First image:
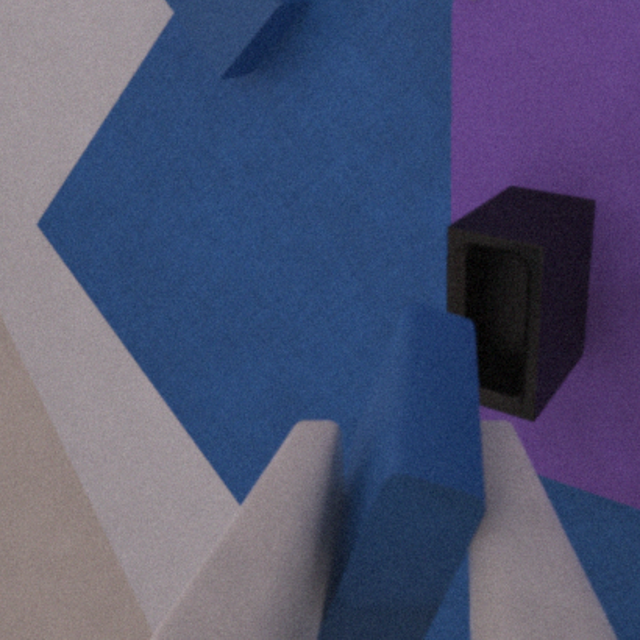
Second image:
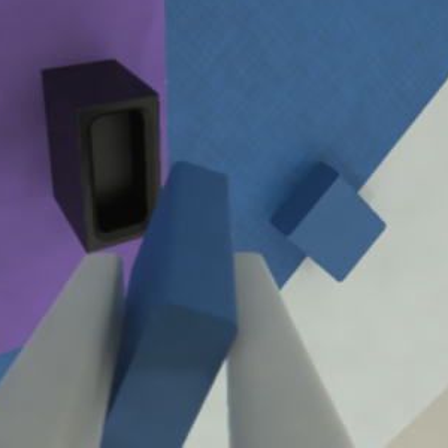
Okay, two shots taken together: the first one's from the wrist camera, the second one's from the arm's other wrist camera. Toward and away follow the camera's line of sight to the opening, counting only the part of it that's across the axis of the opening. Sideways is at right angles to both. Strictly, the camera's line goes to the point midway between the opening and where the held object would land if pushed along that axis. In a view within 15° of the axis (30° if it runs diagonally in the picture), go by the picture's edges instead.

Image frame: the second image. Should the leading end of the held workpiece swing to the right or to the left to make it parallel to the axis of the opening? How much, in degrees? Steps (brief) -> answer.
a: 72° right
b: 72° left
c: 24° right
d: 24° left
Leading end at (178, 228)
30 mm back along its center line: (169, 331)
If it were straight, that would be at (255, 316)
The difference has a component of 74.7 px to the left
At about 6.15 px/mm, that's 74.7 / 6.15 = 12.1 mm
Its tail end leans asin(12.1 / 30) = 24° that way, so its leading end points to the right
Answer: d
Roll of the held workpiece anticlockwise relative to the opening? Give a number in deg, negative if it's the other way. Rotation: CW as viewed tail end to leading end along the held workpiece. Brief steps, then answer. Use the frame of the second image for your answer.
Across its leading end, its midline runs from (150, 219) to (206, 237)
Matched to the opening, that would run from (149, 228) to (208, 228)
So it's rolled about 20° clockwise
Answer: -20
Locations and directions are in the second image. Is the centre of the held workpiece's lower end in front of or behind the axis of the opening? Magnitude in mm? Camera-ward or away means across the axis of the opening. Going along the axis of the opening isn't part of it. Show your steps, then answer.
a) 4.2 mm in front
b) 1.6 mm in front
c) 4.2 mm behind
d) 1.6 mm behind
The second image: leading end at (178, 228), opening at (123, 175)
The first image: leading end at (412, 385), opening at (490, 327)
Let g be the gap along the axis, d the offset away from the second image's camera, and s the offset to the right in the second image
s ≈ 1.7 mm
In the second image it looks 16.0 mm out along the axis: 0.57 g + 0.82 d - 0.01 s = 16.0
In the first image it looks 16.6 mm out along the axis: 0.61 g - 0.28 d + 0.75 s = 16.6
Solving: g = 25.8 mm, d = 1.6 mm
Answer: d
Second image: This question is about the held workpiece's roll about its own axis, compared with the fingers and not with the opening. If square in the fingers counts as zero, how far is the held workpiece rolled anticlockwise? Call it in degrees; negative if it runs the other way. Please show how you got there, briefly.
Across its leading end, its midline runs from (150, 219) to (206, 237)
Square in the fingers, that would run from (149, 228) to (208, 228)
So it's rolled about 20° clockwise
Answer: -20
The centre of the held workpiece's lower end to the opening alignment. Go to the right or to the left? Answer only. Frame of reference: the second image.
Left
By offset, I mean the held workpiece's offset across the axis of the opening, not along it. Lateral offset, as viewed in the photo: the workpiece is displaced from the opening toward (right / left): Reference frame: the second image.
Right
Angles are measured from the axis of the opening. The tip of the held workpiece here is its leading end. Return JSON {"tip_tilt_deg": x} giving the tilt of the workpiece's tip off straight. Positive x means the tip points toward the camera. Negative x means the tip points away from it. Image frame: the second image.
{"tip_tilt_deg": -16}
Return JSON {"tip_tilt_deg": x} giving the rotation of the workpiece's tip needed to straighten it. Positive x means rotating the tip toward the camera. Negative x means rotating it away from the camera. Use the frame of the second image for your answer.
{"tip_tilt_deg": 16}
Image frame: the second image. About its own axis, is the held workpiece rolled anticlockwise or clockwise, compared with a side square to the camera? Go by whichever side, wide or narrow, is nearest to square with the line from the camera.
Clockwise
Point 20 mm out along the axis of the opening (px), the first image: (441, 375)
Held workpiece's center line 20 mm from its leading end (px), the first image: (405, 462)
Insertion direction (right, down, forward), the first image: [0.46, -0.31, 0.83]
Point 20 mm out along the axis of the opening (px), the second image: (156, 215)
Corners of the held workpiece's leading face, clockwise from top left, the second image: (174, 157), (232, 176), (182, 293), (128, 277)
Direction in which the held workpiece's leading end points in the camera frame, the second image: [-0.02, -0.36, 0.93]
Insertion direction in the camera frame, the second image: [-0.50, -0.32, 0.81]
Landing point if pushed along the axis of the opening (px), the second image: (132, 175)
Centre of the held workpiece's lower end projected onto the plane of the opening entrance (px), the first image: (479, 322)
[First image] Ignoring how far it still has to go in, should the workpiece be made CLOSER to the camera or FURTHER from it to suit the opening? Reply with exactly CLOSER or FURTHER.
CLOSER
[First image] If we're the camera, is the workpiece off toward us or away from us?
away from us
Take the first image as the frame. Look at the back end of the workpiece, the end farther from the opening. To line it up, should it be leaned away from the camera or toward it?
Away
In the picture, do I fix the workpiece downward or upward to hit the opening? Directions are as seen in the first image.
Fix it downward in the picture.
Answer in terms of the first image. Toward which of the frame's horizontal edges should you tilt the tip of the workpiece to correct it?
Toward the bottom edge
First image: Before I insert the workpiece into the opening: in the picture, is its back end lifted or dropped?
Dropped
